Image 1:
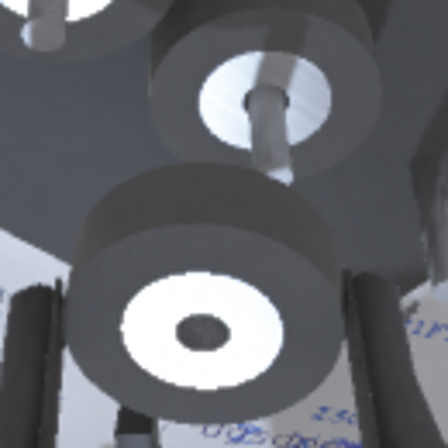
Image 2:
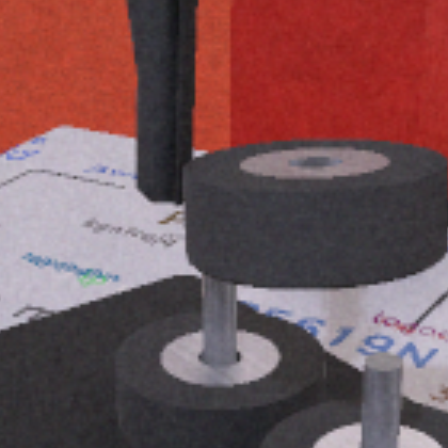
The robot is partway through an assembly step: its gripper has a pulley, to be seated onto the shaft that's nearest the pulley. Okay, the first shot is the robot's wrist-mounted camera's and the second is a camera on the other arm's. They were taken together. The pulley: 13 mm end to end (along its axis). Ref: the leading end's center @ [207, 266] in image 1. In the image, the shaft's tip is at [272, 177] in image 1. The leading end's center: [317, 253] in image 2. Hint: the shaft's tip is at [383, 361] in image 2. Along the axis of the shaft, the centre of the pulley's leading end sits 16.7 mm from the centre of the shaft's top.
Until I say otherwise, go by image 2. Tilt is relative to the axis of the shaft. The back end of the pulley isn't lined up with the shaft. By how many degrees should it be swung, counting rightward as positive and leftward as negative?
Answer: +3.3°
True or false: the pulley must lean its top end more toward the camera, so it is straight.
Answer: True
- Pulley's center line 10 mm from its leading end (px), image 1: [203, 316]
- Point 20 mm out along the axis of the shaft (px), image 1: [282, 279]
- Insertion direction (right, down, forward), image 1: [-0.03, -0.77, 0.64]
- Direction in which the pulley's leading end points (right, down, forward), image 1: [0.04, -0.68, 0.73]
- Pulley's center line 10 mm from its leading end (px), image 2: [315, 185]
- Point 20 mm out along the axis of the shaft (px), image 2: [390, 236]
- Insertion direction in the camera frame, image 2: [-0.07, 0.86, 0.50]
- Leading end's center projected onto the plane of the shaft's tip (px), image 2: [314, 357]
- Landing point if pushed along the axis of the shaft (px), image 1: [204, 181]
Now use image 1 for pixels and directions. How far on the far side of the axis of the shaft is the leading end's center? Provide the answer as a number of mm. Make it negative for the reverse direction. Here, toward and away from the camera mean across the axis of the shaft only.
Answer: 0
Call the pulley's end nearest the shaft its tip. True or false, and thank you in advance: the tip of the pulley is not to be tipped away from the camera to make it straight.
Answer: True
